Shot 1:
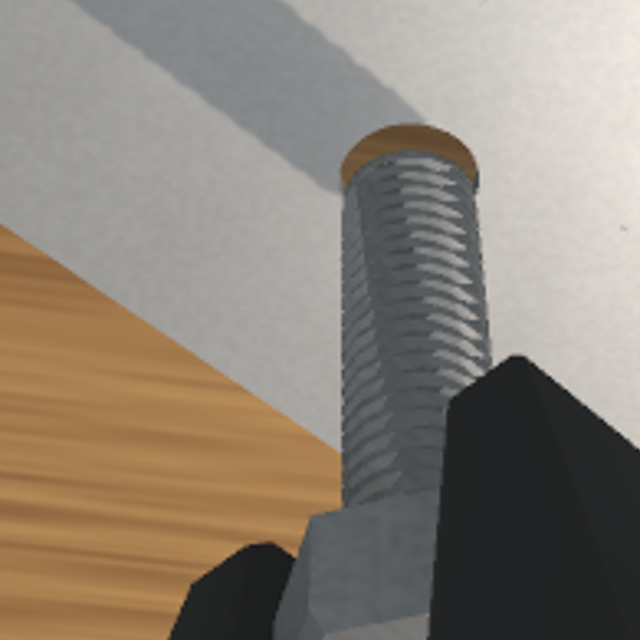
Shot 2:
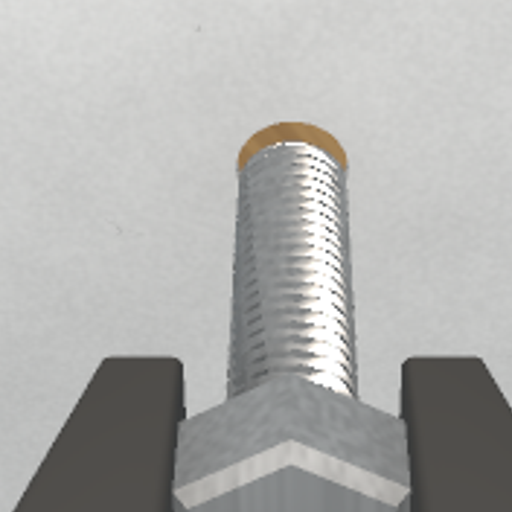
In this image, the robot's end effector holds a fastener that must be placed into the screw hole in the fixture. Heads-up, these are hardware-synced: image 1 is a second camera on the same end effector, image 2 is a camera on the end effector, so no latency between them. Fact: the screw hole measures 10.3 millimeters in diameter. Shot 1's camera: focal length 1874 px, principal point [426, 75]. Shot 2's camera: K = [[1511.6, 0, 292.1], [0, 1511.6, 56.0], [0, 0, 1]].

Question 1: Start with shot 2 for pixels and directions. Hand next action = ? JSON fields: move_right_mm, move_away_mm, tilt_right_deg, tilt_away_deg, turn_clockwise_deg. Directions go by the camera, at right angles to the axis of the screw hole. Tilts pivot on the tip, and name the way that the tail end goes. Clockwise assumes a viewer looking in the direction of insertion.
{"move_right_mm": 0.0, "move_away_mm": 0.0, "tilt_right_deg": 0, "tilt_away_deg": 0, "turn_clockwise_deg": 0}

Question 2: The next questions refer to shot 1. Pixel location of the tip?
[409, 201]

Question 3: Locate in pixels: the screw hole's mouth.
[409, 180]

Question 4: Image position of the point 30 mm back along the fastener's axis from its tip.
[423, 523]

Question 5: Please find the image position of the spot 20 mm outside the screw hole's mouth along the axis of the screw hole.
[416, 373]

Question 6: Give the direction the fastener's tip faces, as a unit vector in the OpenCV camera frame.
[-0.03, -0.58, 0.82]

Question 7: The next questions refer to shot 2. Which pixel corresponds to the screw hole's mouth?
[292, 168]

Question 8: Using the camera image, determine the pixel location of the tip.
[292, 183]

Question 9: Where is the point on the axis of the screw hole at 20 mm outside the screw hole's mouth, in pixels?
[292, 310]

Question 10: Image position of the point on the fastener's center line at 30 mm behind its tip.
[292, 419]

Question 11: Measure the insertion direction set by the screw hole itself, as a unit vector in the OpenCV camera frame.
[0.00, -0.51, 0.86]

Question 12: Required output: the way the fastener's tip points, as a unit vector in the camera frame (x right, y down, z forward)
[0.00, -0.50, 0.86]

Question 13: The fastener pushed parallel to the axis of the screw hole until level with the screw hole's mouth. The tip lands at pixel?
[292, 168]

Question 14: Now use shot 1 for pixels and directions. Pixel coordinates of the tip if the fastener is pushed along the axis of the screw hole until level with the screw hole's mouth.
[409, 180]

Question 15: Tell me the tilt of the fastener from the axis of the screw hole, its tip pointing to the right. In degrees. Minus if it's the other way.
0
